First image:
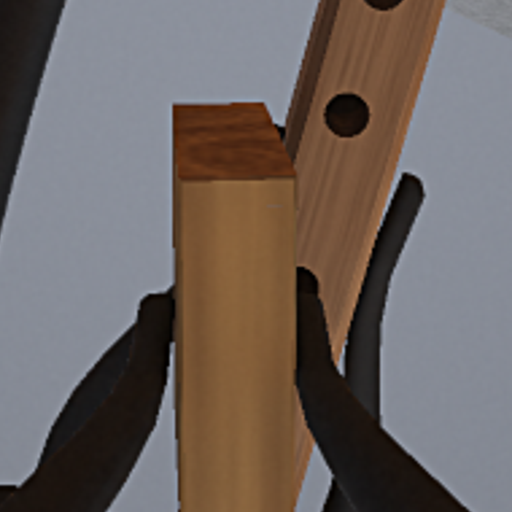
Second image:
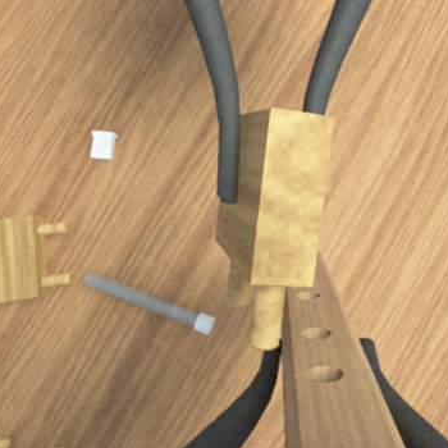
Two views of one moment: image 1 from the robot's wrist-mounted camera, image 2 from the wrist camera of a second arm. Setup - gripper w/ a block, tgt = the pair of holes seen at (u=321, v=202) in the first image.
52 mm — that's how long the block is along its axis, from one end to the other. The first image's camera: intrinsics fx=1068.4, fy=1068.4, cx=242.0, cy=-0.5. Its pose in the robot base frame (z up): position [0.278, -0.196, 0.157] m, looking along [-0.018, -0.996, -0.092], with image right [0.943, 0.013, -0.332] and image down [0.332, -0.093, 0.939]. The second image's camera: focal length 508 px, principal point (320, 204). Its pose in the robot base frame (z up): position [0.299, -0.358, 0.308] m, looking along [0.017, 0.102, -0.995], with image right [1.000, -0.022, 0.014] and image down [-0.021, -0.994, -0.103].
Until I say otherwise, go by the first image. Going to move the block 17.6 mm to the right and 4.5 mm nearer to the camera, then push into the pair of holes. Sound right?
Not yet. Swing the block's rear end 8 degrees to the left, pivoting on its leading end. Turn it 15 degrees clockwise, as seen from its rear end. Then make that move, and push it straight in.
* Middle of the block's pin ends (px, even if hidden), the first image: (212, 220)
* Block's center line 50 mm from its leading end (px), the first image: (236, 365)
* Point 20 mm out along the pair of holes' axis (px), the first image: (325, 246)
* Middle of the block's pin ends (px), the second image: (249, 322)
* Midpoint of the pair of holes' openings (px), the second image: (311, 312)
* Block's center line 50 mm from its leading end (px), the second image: (272, 125)
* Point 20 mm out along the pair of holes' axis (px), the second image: (311, 240)
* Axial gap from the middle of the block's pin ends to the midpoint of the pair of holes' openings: 0.6 mm
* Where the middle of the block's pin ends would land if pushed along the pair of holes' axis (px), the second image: (249, 324)
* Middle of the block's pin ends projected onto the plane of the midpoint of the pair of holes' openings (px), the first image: (212, 219)
